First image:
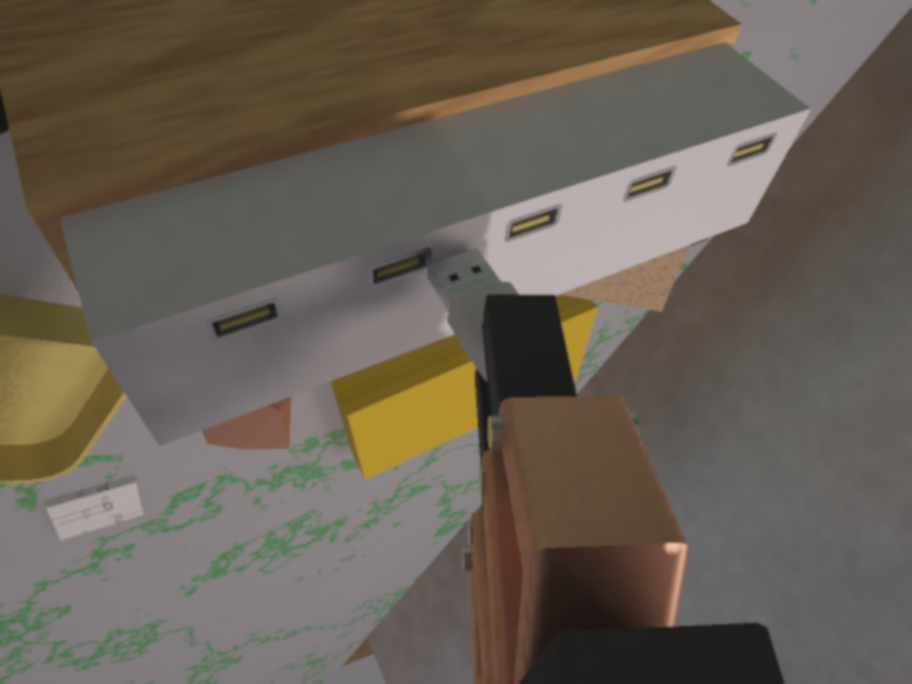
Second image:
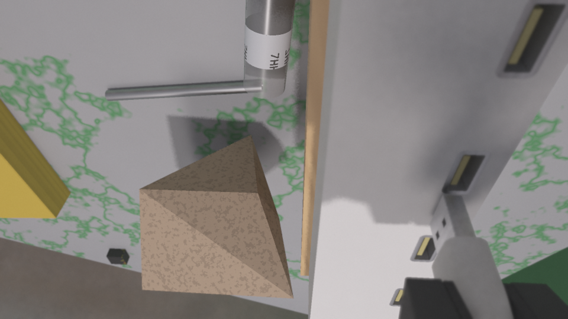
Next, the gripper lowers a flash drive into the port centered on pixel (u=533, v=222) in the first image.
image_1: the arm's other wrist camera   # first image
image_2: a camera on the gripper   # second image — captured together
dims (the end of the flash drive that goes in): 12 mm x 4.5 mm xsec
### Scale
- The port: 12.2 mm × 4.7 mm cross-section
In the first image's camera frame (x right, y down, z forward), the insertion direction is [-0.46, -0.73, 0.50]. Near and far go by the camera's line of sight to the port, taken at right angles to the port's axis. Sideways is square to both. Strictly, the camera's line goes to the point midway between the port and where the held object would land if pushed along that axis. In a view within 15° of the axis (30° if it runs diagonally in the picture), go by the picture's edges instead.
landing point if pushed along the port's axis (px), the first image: x=448, y=256

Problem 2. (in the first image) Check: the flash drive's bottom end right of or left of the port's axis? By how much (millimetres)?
left, 19.3 mm
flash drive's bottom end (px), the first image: x=452, y=262
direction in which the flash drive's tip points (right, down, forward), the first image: [-0.46, -0.73, 0.50]
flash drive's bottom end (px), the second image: x=444, y=209
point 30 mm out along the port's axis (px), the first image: x=610, y=319
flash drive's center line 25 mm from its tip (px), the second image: x=474, y=311
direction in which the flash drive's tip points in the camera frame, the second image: [0.06, -0.72, 0.69]
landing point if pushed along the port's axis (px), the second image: x=443, y=203
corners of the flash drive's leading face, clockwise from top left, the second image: x=442, y=194, x=462, y=194, x=446, y=224, x=428, y=223
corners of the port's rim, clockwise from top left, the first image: x=511, y=223, x=558, y=207, x=554, y=222, x=508, y=238
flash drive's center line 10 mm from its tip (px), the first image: x=474, y=295

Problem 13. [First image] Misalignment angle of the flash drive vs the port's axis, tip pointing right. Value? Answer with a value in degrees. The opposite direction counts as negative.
0.0

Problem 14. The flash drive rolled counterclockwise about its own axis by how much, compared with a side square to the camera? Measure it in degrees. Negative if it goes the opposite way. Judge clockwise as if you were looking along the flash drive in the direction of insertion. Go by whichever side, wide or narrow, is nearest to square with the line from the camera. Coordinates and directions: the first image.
-25.2
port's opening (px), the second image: x=427, y=249
